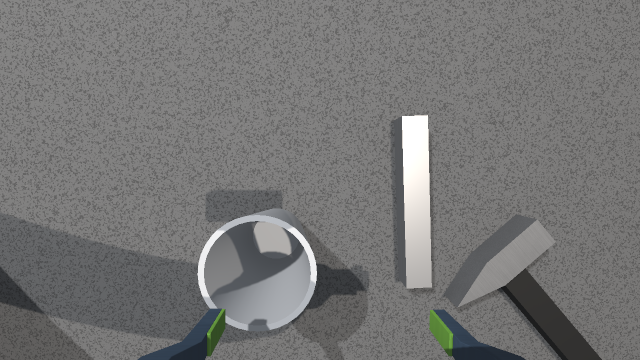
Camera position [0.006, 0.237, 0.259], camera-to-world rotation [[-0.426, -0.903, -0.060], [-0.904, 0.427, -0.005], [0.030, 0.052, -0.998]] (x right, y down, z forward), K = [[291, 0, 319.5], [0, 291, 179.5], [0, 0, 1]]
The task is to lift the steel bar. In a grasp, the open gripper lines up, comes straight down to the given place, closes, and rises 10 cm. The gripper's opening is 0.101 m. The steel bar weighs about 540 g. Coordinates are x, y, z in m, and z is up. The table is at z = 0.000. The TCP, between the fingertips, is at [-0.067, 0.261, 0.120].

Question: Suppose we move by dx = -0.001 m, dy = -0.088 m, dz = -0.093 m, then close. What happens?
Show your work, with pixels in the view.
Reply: Open fingertips: [358, 212] and [480, 214]
Their height above the table: 0.027 m
Way in: clear.
Between the pads: nothing. They close 0.004 m short of it.
Answer: The fingers miss it, and close on air.
